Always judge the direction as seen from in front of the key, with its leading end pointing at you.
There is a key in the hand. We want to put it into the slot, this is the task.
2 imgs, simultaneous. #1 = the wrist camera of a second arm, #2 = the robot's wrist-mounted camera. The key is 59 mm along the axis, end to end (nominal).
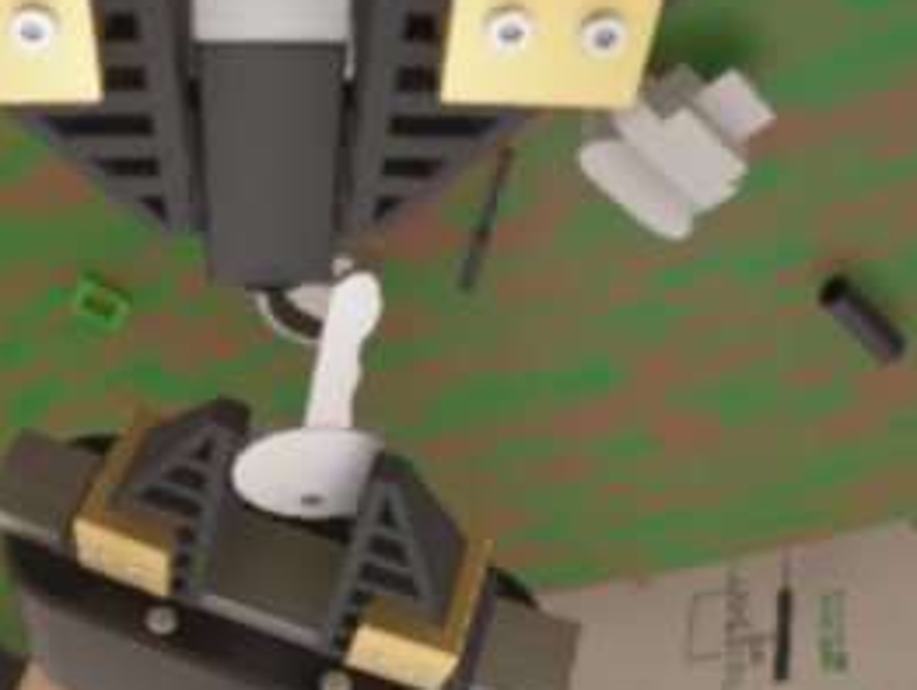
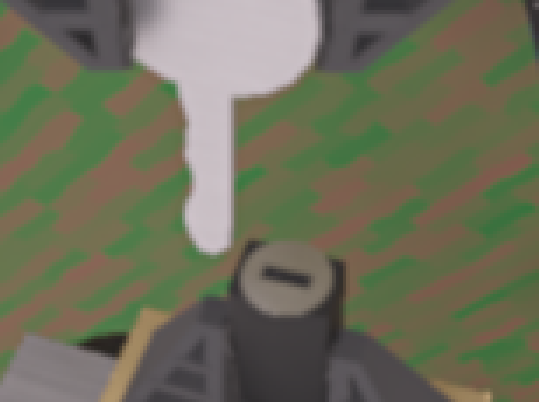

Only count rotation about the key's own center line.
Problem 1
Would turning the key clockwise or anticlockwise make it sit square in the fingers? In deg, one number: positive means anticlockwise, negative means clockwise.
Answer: -20

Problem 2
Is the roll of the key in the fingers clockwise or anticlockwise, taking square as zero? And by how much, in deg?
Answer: Anticlockwise, 20 deg
